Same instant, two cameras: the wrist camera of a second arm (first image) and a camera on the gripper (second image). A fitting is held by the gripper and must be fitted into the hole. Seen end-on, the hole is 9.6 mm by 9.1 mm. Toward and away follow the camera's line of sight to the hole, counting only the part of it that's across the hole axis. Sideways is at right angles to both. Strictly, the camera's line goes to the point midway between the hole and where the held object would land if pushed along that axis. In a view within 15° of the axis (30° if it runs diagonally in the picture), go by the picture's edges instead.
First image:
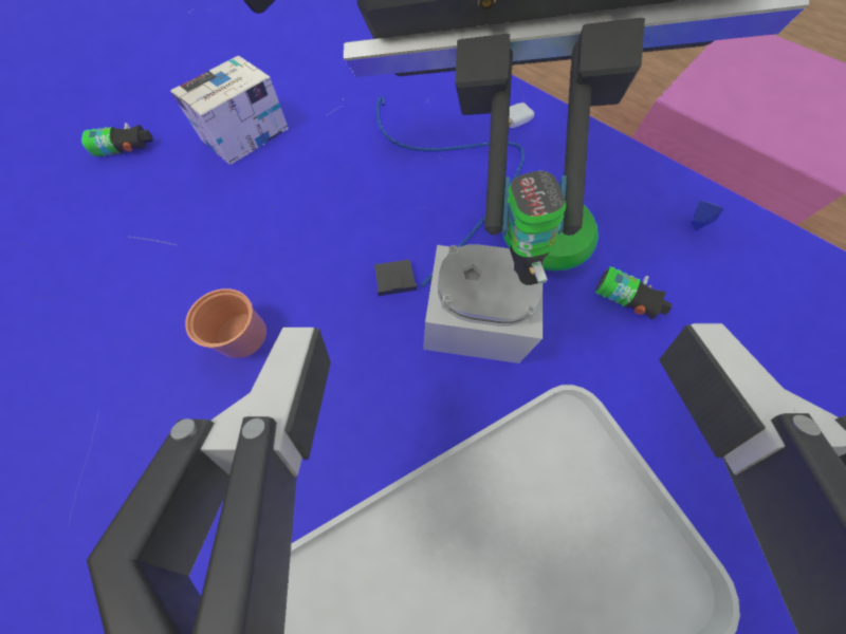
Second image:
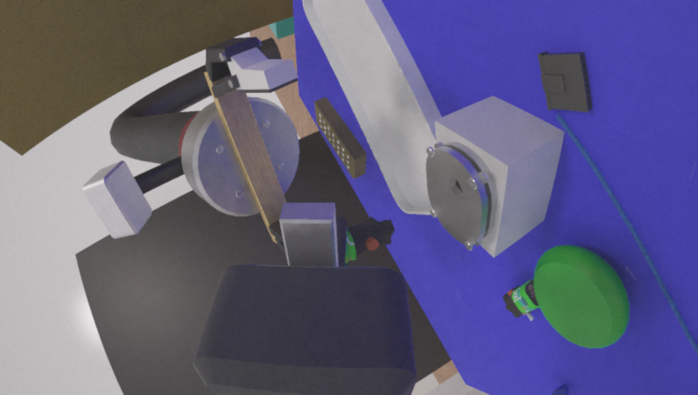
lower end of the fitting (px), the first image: (524, 270)
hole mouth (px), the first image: (472, 272)
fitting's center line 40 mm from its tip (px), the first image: (536, 195)
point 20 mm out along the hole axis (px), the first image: (479, 248)
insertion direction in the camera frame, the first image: [-0.03, 0.41, 0.91]
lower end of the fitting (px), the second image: (390, 226)
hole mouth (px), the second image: (455, 187)
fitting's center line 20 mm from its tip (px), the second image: (352, 239)
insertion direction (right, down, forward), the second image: [0.87, -0.43, 0.23]
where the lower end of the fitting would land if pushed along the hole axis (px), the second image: (437, 200)
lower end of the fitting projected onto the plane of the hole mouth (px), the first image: (507, 302)
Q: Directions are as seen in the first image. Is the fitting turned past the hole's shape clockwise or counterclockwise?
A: counterclockwise
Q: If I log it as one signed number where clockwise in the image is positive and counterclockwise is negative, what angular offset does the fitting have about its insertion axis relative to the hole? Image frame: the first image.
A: -17°
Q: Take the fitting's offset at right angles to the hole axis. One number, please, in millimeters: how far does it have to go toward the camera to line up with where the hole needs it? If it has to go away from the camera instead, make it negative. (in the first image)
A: -8.5 mm
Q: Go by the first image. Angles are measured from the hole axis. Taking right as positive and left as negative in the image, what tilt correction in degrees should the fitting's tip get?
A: -11°
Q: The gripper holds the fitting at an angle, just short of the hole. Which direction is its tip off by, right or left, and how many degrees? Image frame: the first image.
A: Right, 11 degrees
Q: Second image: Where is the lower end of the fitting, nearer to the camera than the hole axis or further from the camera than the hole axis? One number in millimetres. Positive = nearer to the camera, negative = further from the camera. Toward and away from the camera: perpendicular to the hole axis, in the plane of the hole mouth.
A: -22.1
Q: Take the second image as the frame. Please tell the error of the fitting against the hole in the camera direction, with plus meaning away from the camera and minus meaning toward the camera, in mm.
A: +22.1 mm
